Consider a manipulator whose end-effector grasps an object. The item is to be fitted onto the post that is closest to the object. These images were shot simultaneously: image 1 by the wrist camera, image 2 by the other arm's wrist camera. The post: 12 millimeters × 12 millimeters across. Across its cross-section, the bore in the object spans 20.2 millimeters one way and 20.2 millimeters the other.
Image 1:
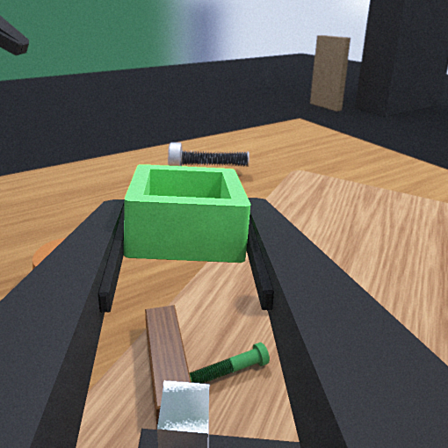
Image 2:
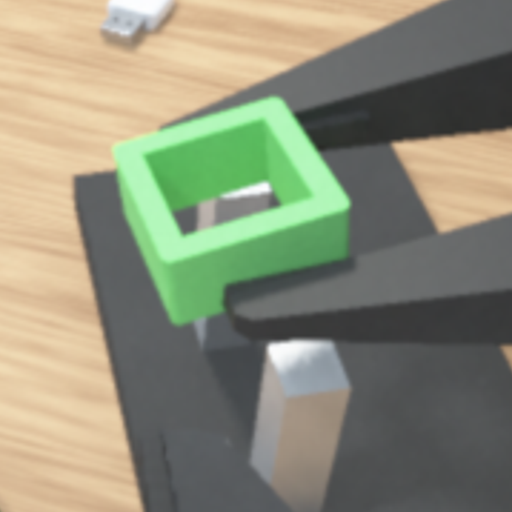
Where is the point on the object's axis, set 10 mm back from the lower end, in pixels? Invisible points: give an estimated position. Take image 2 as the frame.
(226,193)
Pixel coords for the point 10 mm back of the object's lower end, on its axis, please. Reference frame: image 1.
(186,196)
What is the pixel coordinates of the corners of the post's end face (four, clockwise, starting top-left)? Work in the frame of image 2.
(267,345), (329,336), (350,387), (286,397)
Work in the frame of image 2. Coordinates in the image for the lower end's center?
(231,239)
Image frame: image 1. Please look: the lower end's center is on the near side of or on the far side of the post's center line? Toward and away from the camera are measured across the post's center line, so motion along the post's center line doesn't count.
far side
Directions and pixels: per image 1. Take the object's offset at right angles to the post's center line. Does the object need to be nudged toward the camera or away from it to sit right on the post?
Toward it
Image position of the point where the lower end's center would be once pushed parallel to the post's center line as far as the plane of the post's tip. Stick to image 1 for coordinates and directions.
(185,344)
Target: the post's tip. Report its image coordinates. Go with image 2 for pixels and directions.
(308,366)
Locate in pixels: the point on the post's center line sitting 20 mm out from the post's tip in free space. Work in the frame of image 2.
(322,295)
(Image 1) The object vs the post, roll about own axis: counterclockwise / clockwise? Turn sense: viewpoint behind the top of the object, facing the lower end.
counterclockwise
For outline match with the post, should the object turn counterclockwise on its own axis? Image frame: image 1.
no
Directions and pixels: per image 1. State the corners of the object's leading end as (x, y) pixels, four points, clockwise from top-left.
(136,208), (230,213), (246,263), (122,258)
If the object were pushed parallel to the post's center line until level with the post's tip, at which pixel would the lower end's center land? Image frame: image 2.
(216,385)
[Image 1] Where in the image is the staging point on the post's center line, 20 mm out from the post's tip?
(183,344)
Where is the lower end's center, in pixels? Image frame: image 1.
(184,232)
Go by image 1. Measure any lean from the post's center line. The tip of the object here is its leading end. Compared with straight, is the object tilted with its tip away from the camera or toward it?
It's tilted with its tip toward the camera.
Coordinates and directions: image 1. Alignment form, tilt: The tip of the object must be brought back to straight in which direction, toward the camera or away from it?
The tip must be brought back 7° away from the camera.
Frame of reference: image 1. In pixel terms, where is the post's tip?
(184,405)
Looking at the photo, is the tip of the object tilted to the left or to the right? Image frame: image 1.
To the left.
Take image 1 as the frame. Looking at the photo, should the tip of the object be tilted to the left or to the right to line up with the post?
To the right.
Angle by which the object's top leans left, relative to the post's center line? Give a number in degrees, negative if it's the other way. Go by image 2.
8
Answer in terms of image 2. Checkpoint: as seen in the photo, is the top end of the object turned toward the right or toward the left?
left
